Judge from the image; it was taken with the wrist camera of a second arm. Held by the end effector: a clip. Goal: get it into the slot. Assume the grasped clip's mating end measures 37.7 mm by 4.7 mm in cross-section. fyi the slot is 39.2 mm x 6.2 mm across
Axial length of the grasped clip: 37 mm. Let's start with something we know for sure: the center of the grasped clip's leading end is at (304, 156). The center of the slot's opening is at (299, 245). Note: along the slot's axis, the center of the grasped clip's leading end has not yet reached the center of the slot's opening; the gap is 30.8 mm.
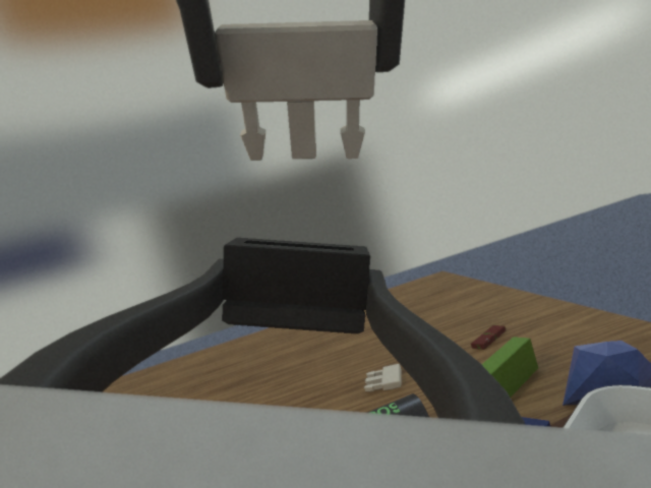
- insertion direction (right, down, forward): [-0.07, 0.98, 0.17]
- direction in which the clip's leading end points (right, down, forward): [0.03, 0.77, 0.63]
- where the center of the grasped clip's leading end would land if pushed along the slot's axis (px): (299, 251)

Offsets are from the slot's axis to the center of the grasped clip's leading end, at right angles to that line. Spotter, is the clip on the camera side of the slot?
Yes

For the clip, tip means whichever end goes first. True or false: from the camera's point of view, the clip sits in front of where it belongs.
True

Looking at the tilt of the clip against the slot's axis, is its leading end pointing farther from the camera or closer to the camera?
farther

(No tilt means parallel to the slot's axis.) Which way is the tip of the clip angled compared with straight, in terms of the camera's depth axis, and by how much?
Away from the camera, 29.3°

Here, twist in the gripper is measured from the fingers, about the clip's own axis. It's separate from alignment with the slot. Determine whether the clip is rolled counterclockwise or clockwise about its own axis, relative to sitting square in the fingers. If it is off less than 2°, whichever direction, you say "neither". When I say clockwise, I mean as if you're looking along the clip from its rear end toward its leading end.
clockwise

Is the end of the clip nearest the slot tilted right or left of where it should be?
right

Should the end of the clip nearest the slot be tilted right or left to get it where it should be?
left
